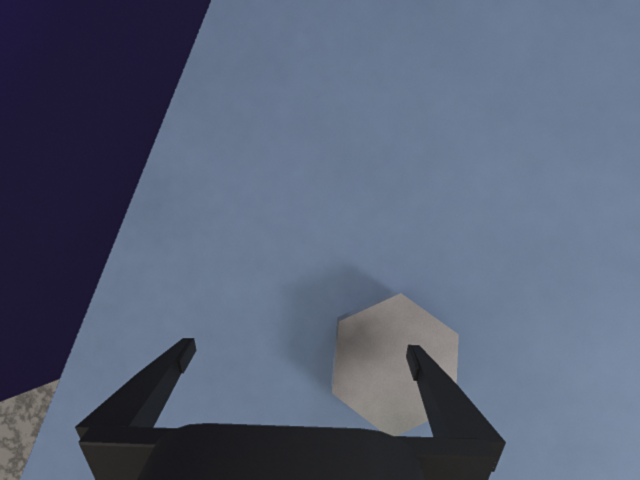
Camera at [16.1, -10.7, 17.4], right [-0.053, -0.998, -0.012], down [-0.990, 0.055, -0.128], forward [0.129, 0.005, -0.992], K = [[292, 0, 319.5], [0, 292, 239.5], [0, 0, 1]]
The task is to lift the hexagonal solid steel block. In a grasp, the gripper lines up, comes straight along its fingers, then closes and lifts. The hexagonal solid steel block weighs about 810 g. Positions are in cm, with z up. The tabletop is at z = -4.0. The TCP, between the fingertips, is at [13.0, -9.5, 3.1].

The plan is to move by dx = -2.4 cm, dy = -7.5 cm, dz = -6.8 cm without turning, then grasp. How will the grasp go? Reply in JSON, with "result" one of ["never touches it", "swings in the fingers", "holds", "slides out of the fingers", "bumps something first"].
{"result": "bumps something first"}
